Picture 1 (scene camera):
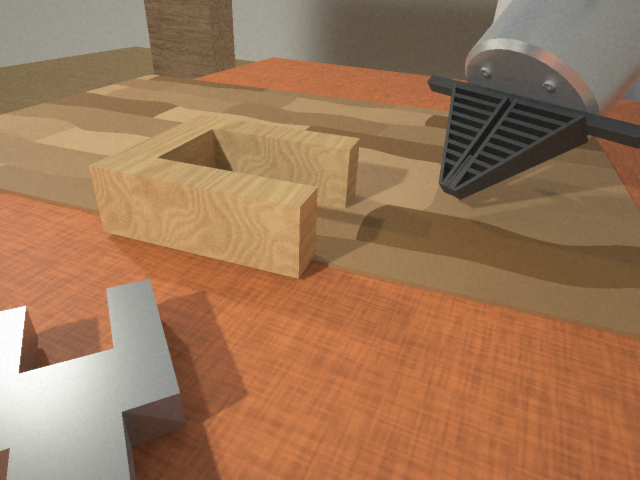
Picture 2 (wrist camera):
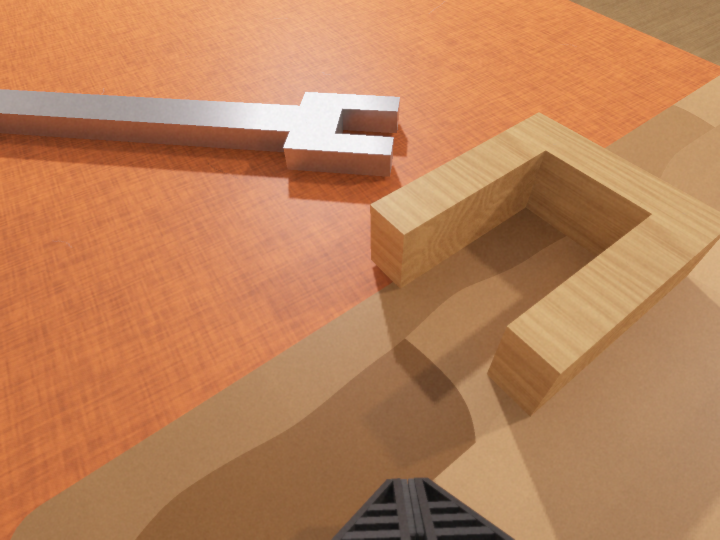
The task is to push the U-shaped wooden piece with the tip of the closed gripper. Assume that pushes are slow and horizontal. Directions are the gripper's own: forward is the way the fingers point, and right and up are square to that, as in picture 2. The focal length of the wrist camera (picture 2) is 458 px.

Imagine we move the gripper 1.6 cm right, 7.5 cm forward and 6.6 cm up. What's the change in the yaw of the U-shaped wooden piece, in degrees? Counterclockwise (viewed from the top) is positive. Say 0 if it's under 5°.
-11
